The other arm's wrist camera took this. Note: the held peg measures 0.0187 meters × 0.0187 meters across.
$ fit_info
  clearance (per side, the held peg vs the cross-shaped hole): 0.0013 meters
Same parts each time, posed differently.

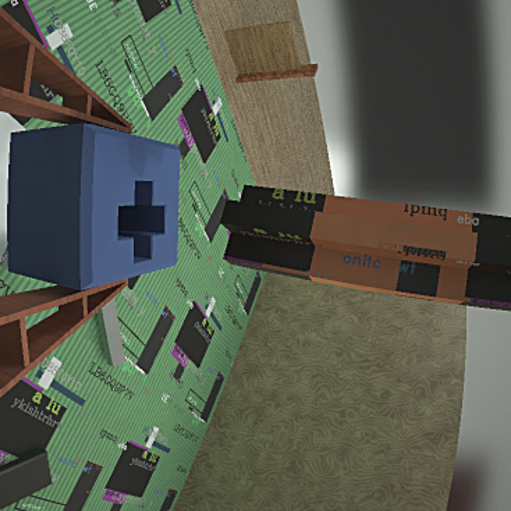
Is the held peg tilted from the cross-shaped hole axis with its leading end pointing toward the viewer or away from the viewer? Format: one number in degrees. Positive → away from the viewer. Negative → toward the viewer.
3
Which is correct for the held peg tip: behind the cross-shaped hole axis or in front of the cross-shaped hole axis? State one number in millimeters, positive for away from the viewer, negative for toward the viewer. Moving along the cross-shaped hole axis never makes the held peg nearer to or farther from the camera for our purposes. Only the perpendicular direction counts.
2.3
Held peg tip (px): [237, 224]

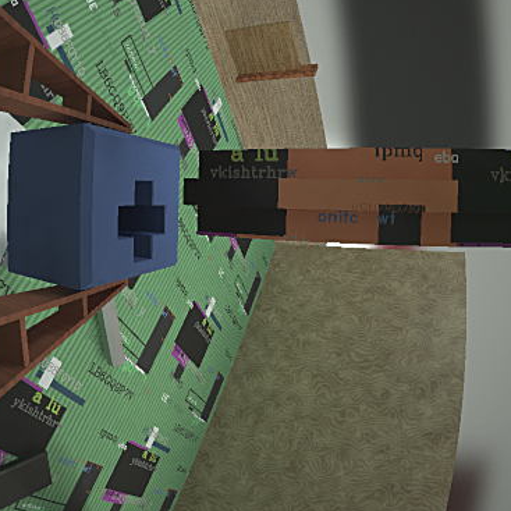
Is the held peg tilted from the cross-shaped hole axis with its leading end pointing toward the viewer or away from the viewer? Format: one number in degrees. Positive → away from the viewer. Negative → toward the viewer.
0
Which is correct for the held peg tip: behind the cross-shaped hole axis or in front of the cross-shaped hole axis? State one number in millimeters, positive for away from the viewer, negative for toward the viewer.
-5.5
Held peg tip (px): [203, 192]

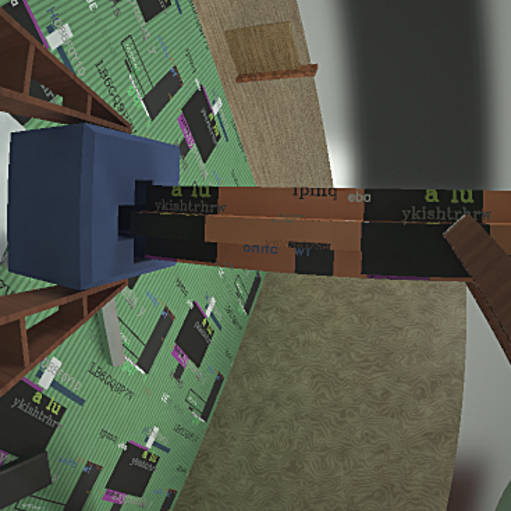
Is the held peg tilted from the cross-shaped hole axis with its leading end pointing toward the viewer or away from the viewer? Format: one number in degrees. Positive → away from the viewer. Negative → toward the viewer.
0
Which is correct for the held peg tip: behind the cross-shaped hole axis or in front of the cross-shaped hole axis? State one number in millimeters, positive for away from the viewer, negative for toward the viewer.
0.0
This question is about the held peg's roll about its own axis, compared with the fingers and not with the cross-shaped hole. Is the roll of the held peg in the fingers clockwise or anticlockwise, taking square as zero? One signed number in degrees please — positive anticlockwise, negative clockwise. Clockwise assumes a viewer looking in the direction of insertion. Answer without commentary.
0
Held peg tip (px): [151, 221]

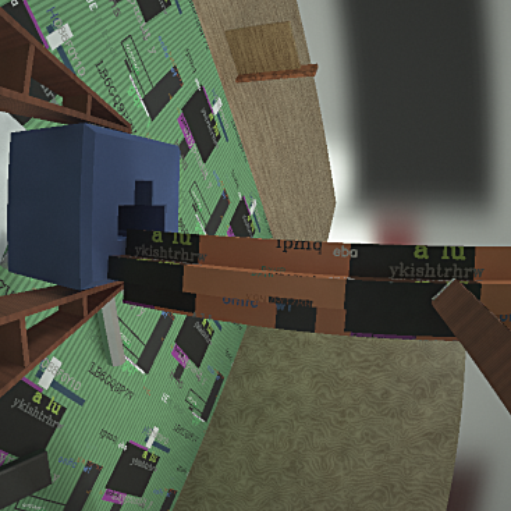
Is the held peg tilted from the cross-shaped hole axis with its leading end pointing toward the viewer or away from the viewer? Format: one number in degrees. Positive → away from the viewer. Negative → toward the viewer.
-1
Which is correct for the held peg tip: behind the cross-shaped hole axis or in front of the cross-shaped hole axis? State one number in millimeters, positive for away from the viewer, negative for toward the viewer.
-4.2
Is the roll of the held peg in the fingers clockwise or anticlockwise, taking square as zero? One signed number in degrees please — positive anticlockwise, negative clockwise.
-6
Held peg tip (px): [131, 265]

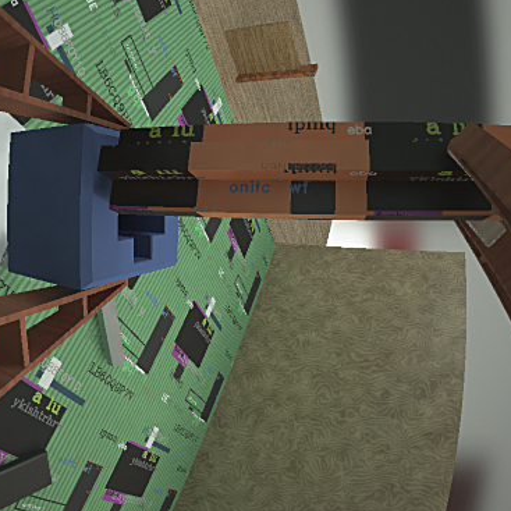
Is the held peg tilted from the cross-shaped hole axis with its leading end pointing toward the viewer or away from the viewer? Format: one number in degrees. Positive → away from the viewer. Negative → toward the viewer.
-8
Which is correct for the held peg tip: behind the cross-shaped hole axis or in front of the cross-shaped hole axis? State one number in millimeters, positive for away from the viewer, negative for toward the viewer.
-14.8
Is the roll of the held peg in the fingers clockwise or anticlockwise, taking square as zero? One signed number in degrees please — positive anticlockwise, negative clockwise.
0
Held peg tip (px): [120, 171]

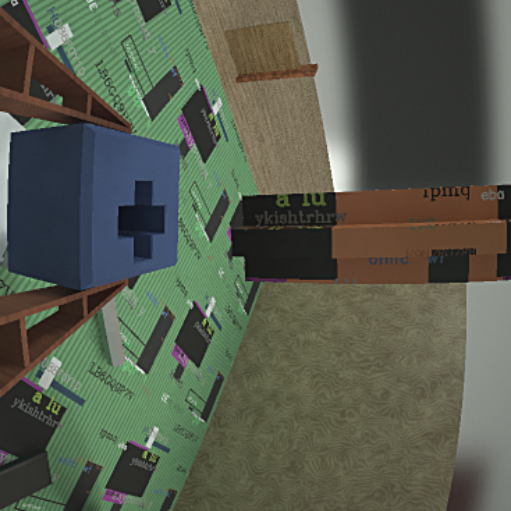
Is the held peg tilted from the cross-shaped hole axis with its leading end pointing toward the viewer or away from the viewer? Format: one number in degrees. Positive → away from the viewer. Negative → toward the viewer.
1
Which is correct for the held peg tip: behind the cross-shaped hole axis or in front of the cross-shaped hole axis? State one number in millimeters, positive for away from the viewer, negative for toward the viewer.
-2.9
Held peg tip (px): [248, 237]

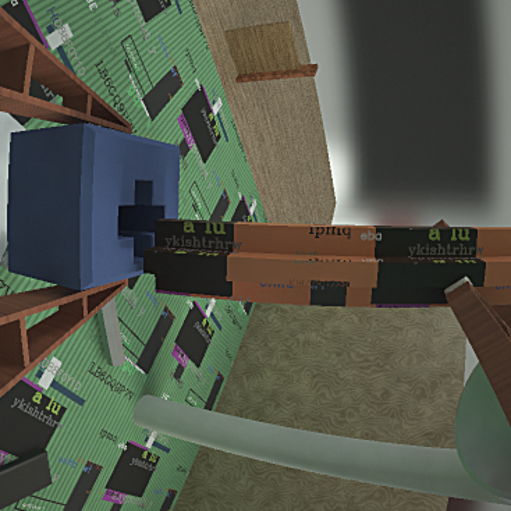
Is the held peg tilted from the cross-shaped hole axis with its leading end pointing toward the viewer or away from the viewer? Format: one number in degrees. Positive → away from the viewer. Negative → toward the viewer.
-10
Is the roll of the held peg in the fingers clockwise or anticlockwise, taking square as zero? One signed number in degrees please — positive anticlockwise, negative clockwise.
-27
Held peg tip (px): [159, 255]

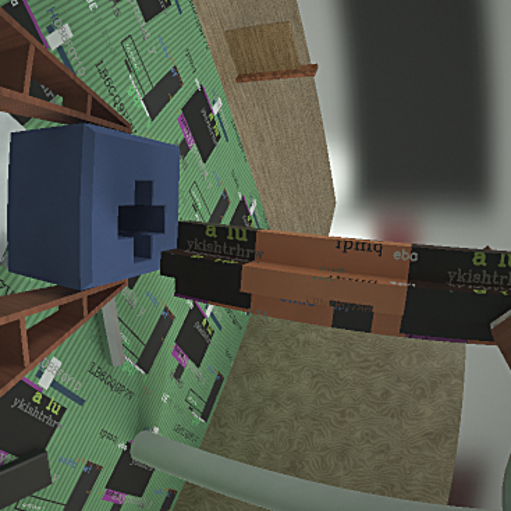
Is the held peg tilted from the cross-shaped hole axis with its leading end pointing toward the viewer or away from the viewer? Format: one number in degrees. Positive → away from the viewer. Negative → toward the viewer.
2
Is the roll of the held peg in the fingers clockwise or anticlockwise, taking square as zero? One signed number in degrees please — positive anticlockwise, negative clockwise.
-21
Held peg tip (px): [182, 258]
